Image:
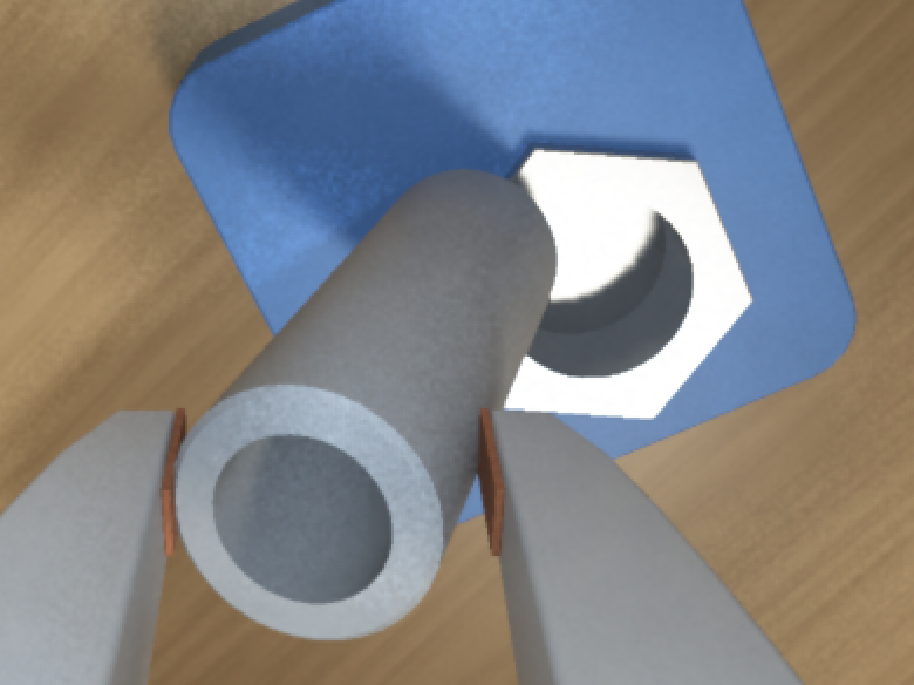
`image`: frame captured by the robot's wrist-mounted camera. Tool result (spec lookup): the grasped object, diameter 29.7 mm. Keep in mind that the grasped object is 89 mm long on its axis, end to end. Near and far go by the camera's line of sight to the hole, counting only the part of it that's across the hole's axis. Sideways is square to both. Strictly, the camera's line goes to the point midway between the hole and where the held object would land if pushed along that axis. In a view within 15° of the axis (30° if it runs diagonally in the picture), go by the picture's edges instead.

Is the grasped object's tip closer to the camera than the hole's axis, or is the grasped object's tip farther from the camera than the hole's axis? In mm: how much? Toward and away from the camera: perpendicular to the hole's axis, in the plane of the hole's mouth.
closer, 15.7 mm
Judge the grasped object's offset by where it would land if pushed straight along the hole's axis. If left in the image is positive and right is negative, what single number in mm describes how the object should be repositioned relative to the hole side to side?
-17.4 mm
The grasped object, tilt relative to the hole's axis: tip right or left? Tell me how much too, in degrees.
right, 14.9°
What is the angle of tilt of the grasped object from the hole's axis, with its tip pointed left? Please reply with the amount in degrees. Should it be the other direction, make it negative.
-14.9
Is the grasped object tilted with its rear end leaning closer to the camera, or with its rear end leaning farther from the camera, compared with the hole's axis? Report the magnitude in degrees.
closer, 7.1°
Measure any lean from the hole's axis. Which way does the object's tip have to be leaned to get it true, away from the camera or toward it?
Toward
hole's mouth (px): [596, 289]
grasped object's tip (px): [467, 257]
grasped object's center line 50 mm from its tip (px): [393, 374]
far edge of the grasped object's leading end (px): [499, 338]
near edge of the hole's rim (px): [560, 203]
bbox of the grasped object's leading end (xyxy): [380, 169, 558, 341]
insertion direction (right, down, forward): [0.00, -0.34, 0.94]
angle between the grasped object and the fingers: 17.8°
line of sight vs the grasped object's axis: 21.0°
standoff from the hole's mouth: 4.3 mm
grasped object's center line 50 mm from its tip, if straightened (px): [504, 382]
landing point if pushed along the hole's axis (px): [465, 248]
